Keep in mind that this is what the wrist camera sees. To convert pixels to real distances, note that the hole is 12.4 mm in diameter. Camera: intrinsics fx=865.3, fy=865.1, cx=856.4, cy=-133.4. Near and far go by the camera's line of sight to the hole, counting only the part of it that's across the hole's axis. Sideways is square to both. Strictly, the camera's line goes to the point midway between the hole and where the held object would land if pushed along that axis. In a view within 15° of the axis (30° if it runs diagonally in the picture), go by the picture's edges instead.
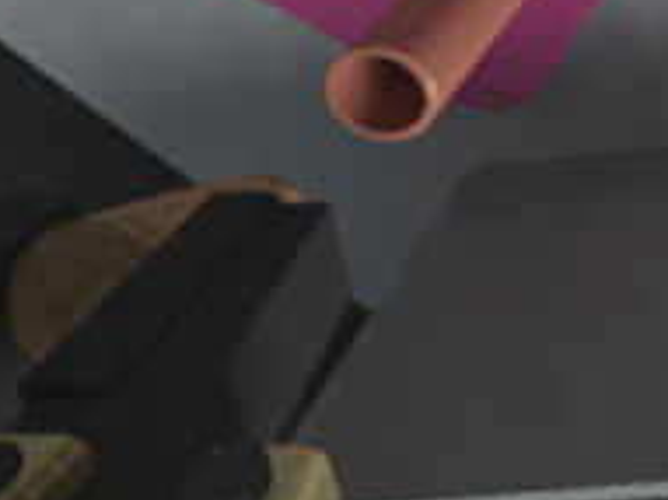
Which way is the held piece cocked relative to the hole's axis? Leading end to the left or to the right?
right

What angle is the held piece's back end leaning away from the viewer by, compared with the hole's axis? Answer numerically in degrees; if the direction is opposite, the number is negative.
-19

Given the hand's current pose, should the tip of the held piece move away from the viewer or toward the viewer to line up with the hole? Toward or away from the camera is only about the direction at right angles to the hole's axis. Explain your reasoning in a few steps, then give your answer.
Leading end at (261, 217), hole at (378, 94)
Gap along the axis ≈ 22.2 mm
Pushed straight in, it lands at (370, 98)
Its miss has a component of 7.7 px away from the viewer
Scale that way ≈ 6.3 px/mm
Offset = 7.7 / 6.3 = 1.2 mm
Final answer: toward

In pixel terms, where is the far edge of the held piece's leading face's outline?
(227, 248)

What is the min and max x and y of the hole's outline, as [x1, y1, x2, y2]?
[331, 54, 426, 134]

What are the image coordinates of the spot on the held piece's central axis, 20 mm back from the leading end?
(102, 286)

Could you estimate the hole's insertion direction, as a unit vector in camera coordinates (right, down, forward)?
[0.00, -0.33, 0.94]

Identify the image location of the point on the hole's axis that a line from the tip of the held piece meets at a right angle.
(271, 213)
